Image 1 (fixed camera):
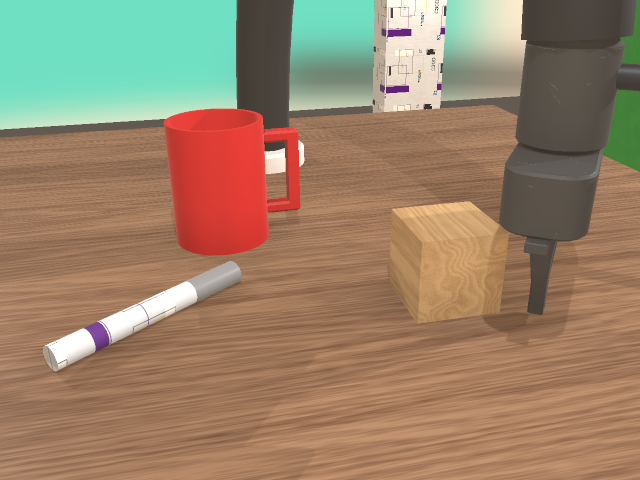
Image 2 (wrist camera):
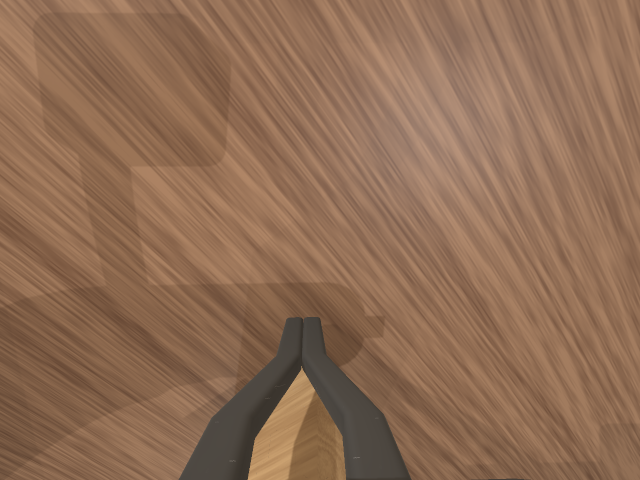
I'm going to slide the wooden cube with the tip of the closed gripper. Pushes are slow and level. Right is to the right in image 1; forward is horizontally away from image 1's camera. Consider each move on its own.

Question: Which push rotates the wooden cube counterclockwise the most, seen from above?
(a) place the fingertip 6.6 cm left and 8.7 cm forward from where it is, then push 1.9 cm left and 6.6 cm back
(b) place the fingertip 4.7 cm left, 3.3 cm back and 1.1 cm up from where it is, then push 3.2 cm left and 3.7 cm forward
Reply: (a)

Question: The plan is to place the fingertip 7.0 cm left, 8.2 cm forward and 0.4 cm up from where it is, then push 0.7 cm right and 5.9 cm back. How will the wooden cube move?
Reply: It slides, and turns counterclockwise by about 55° (seen from above).

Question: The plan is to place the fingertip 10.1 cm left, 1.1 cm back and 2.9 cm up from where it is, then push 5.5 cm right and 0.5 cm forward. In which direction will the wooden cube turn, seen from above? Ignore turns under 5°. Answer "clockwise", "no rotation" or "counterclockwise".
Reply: counterclockwise

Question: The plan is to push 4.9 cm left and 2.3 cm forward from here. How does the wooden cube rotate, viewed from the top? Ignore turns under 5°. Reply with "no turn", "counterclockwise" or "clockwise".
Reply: clockwise

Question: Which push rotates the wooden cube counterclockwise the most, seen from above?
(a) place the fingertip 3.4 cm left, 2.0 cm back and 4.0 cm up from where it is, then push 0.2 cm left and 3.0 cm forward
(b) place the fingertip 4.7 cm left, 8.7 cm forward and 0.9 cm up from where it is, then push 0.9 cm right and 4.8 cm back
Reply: (a)

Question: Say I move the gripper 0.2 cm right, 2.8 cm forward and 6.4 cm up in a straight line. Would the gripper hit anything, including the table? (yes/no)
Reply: no

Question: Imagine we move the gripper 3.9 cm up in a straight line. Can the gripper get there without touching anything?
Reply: Yes.
